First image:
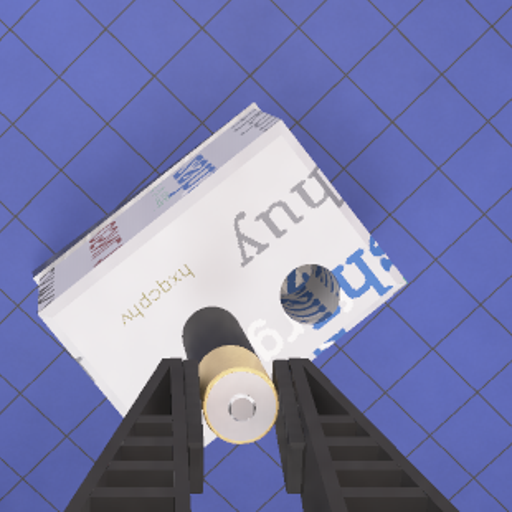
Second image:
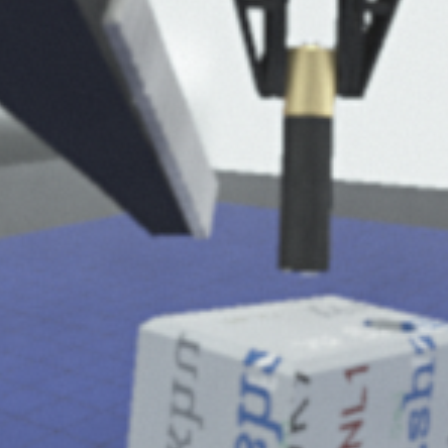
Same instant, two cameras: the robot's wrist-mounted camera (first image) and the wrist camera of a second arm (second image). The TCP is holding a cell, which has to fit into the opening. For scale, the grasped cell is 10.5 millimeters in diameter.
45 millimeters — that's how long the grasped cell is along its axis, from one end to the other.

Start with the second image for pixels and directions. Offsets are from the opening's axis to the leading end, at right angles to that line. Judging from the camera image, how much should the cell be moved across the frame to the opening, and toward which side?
18 mm toward the right
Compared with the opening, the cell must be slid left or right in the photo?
Right
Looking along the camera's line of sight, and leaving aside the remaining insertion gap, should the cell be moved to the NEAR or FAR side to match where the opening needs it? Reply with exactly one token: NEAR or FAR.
FAR
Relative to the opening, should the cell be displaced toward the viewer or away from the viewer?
Away from the viewer
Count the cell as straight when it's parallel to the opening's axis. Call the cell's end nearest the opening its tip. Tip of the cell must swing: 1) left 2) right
1
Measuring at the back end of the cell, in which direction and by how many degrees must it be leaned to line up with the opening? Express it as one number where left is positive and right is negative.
-4°
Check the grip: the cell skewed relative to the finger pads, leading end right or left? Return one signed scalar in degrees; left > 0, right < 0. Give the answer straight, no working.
2
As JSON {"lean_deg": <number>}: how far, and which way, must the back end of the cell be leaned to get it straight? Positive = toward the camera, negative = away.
{"lean_deg": 3}
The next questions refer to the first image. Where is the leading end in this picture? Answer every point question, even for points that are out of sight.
[211, 335]
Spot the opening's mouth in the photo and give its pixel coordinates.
[310, 294]
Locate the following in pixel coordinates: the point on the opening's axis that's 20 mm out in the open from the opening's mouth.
[337, 322]
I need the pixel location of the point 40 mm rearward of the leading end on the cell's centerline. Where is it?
[237, 398]
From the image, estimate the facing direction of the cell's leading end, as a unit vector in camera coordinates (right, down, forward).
[-0.04, -0.02, 1.00]
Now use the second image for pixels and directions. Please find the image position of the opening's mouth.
[389, 325]
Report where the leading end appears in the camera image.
[303, 270]
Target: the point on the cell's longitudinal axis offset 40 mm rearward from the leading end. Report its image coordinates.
[309, 68]
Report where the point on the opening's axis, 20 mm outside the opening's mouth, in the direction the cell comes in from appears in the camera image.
[398, 228]
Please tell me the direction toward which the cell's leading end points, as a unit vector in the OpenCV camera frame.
[-0.03, 1.00, -0.06]
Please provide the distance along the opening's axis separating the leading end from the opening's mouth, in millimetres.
11 mm
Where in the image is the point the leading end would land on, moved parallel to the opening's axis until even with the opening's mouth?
[298, 325]
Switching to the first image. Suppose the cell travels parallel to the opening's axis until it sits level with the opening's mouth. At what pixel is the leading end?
[203, 319]
